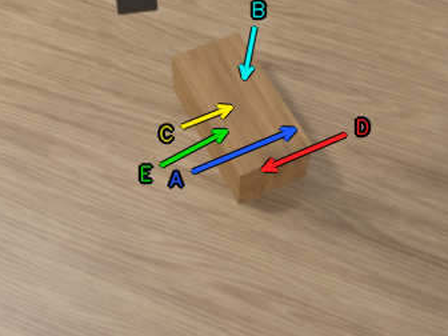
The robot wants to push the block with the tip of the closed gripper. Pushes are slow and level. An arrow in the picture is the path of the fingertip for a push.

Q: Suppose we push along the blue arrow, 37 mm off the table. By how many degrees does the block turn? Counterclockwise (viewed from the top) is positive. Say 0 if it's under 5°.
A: 47
